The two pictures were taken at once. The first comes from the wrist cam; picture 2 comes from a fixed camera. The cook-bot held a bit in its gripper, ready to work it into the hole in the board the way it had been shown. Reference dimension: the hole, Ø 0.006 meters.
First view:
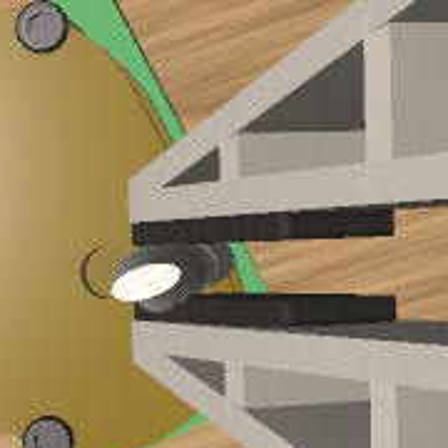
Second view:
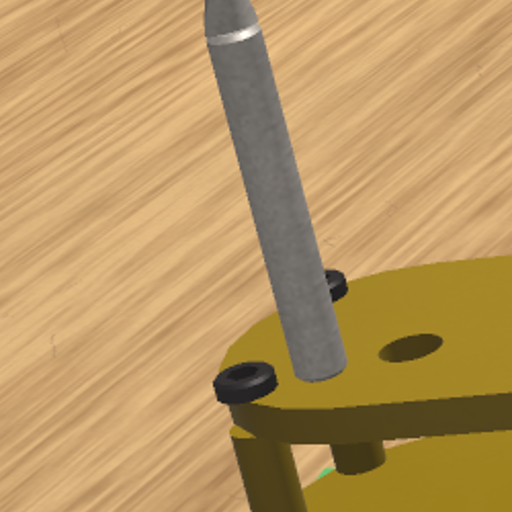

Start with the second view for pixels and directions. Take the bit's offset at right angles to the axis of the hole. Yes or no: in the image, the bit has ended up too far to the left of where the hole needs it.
Yes
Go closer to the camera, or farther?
Farther.
